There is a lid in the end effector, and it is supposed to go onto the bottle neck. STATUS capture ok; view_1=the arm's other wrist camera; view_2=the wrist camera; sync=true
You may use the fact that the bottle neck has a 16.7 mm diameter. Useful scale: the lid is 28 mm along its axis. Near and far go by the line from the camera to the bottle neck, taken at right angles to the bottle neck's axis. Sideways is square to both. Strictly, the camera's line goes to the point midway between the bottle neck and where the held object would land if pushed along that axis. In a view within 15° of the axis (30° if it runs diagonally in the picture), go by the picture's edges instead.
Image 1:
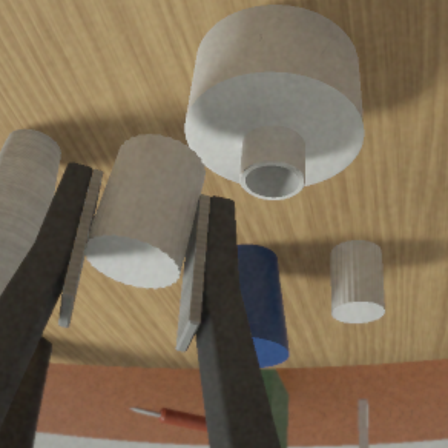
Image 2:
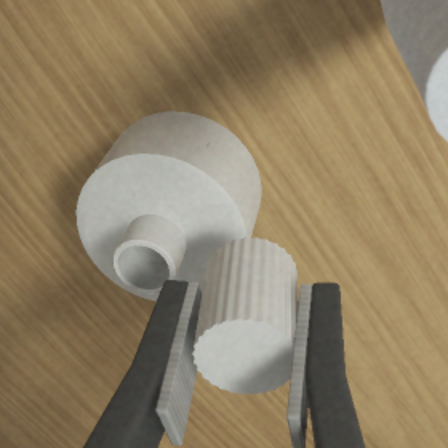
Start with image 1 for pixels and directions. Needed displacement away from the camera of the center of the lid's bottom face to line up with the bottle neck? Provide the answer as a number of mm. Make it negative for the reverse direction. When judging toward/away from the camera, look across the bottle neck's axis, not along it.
5.1

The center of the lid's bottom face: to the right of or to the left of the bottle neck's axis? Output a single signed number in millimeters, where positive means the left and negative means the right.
27.7

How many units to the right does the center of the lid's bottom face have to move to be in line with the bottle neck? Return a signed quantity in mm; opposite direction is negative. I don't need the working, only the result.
27.7

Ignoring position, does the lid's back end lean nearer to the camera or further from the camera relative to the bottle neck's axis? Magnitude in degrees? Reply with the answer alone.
Nearer, 1.3°
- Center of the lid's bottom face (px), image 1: (161, 164)
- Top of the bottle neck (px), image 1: (272, 182)
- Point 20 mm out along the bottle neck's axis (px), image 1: (269, 250)
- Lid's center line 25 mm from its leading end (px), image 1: (134, 250)
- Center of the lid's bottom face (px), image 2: (251, 275)
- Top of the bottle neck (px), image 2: (143, 268)
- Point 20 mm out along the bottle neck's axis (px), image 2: (119, 321)
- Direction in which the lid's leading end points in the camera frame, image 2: [-0.10, -0.54, 0.84]
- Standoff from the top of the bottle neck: 2.3 mm
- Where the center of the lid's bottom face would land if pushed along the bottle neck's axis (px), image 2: (253, 269)
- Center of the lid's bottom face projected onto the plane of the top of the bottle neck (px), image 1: (163, 157)
